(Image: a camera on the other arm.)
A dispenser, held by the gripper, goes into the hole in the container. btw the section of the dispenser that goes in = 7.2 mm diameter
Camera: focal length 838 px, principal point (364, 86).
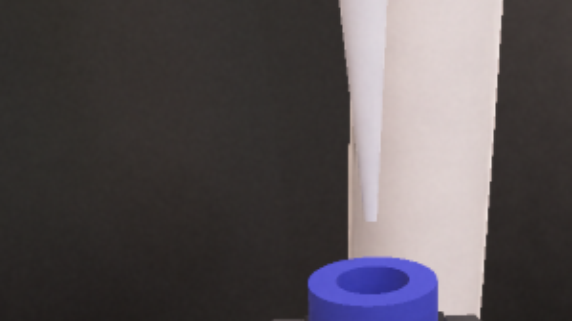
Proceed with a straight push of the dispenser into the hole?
Yes. It's lined up and straight, so slide it straight in.
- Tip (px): (370, 220)
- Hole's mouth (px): (372, 279)
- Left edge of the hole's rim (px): (335, 280)
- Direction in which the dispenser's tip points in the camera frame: [0.03, 0.99, 0.15]
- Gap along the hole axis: 0.0069 m
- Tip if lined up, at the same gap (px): (370, 220)
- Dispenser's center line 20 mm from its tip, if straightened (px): (364, 38)
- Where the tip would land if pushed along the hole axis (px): (372, 279)
